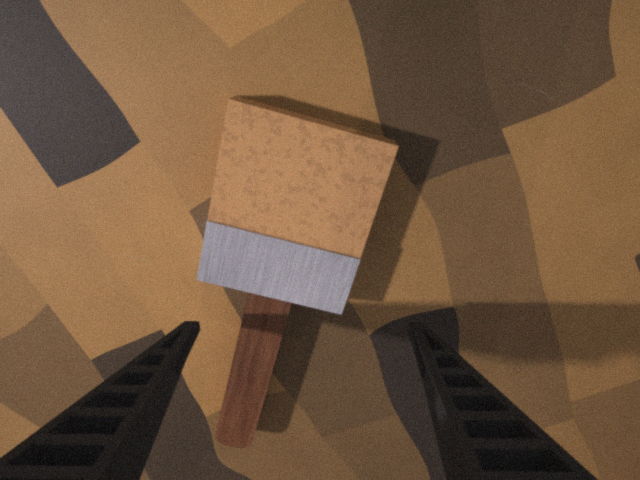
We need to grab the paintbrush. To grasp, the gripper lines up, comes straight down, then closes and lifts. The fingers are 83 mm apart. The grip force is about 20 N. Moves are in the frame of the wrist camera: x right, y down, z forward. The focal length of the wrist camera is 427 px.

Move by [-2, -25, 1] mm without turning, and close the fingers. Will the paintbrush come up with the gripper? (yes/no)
yes

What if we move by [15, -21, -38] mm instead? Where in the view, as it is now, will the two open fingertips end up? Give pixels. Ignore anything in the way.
[214, 283] and [482, 284]

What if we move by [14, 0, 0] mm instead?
[234, 325] and [443, 326]
